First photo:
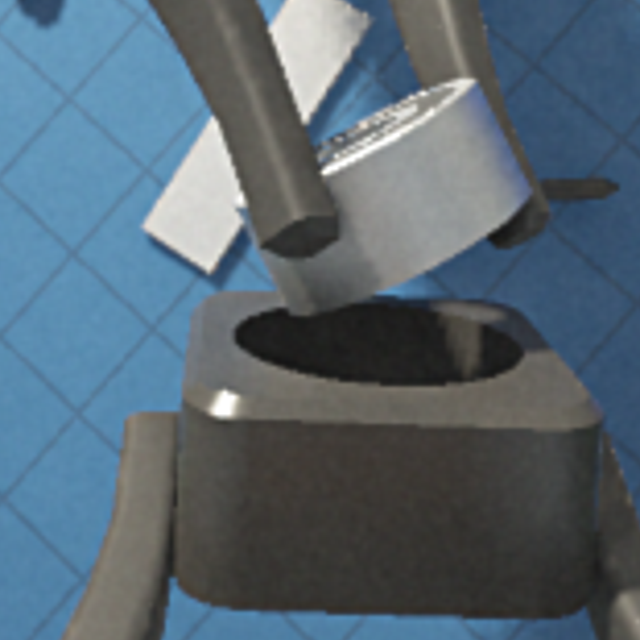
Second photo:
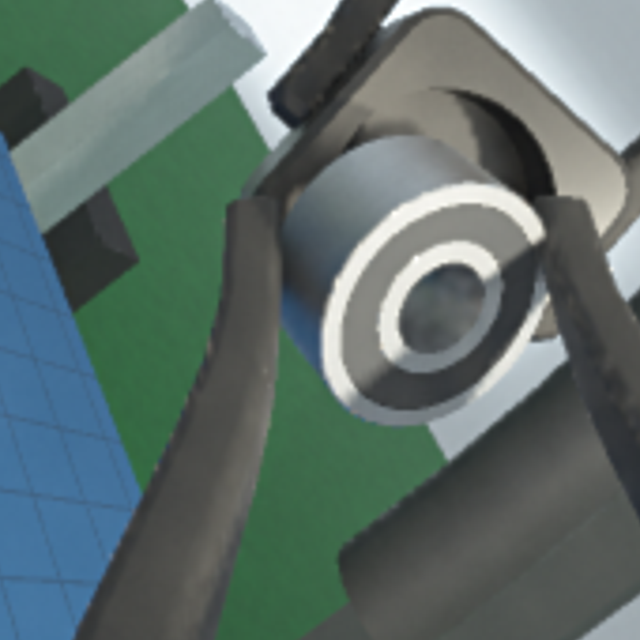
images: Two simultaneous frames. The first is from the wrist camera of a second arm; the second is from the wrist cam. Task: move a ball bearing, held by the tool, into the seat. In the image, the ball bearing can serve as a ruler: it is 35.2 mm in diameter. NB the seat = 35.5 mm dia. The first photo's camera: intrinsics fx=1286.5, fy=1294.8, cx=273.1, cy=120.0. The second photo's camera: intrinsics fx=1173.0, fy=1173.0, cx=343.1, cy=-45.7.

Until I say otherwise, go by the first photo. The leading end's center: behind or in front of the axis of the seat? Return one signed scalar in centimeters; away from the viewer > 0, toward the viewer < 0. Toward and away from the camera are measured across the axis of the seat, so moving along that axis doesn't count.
1.19

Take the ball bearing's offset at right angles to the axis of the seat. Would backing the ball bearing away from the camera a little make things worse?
Yes

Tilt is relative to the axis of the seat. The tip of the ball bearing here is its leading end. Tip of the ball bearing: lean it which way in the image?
Left

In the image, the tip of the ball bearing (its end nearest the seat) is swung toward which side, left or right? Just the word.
right

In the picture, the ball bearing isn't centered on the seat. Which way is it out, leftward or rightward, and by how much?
Rightward, 3.1 mm

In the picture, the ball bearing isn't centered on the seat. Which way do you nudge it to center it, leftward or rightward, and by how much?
Leftward, 3.1 mm

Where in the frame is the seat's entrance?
(376, 339)

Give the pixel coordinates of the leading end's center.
(407, 247)

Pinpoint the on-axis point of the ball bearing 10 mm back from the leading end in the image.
(372, 179)

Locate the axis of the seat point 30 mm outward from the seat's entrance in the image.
(390, 94)

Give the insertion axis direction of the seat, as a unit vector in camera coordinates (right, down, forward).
[-0.05, 0.99, 0.11]

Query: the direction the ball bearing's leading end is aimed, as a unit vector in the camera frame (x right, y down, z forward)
[0.46, 0.89, 0.06]

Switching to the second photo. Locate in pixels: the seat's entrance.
(445, 205)

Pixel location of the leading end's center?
(383, 250)

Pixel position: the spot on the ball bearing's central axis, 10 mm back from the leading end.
(419, 286)

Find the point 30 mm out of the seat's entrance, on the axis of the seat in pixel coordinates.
(499, 225)

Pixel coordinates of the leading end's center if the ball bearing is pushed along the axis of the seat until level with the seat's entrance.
(372, 242)

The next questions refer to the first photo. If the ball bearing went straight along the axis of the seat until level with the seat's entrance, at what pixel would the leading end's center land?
(403, 316)

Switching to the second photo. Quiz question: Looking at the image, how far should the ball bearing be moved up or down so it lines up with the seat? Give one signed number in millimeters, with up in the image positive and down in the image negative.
+5.3 mm
